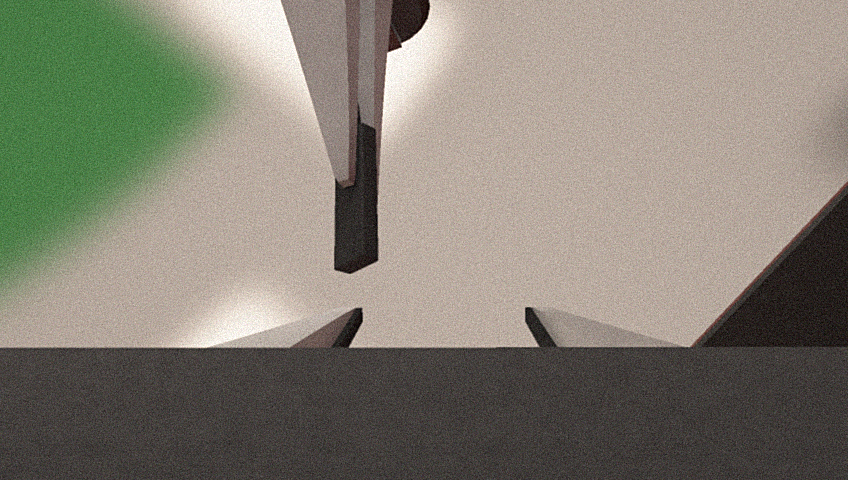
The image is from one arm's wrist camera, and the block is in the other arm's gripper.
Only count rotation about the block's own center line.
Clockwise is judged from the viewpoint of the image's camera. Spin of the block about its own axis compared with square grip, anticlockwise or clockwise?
anticlockwise
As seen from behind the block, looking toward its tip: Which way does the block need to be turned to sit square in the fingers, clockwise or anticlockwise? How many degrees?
29° anticlockwise
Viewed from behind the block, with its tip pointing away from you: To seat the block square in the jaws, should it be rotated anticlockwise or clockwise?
anticlockwise
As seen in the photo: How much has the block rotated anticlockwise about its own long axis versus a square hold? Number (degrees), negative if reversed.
29
